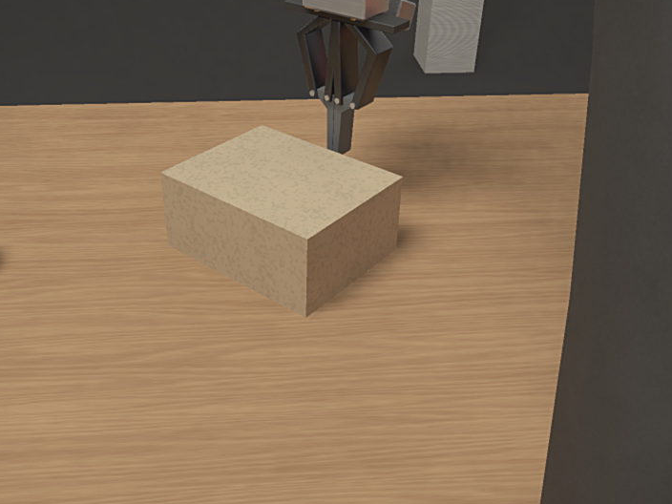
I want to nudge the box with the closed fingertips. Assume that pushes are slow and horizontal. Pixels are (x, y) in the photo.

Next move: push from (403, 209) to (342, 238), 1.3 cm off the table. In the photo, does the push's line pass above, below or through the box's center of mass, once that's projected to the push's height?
Below it

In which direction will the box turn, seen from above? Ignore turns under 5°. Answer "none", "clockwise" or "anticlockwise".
clockwise
